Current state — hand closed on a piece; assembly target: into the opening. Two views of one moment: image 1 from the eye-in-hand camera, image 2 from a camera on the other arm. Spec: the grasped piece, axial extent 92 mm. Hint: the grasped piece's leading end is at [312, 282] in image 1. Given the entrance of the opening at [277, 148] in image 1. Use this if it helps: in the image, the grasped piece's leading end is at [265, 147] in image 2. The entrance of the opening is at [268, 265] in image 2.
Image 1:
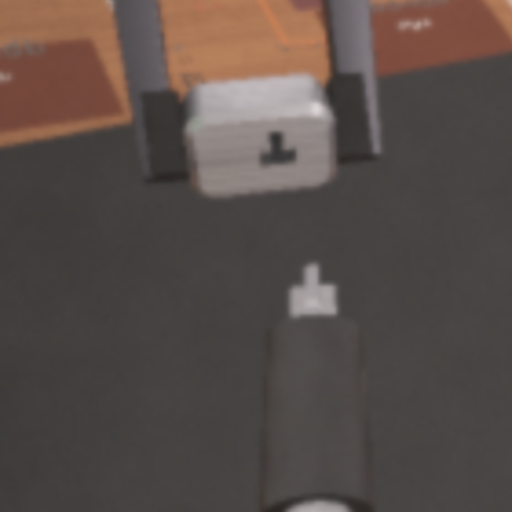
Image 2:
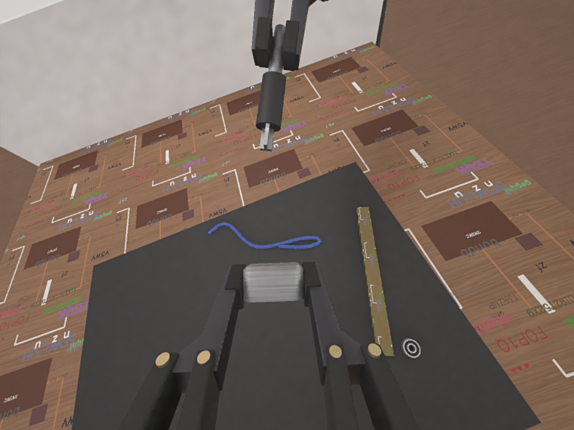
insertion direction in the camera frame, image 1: [-0.20, -0.56, 0.80]
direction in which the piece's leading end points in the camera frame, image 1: [-0.08, -0.63, 0.77]
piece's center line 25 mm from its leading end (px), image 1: [314, 382]
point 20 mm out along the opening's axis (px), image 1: [286, 189]
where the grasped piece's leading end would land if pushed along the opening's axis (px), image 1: [272, 111]

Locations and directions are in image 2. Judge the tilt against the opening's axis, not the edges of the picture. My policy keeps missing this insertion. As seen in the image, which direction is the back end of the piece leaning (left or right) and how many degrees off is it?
Right, 7 degrees

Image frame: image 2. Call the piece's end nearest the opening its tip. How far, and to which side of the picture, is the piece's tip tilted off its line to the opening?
7° to the left
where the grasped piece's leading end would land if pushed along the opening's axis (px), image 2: [267, 266]

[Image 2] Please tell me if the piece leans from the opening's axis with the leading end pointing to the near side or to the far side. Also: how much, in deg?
near side, 4°

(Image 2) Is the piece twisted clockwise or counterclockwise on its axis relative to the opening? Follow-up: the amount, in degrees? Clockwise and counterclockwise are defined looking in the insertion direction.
Unclear from this view: probably between 11° clockwise and 19° counterclockwise. I'd look again from closer, or from another side.

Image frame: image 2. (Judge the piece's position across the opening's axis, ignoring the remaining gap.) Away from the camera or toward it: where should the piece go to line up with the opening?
Away from it

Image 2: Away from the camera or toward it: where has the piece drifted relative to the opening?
Toward it
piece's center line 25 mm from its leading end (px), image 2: [270, 112]
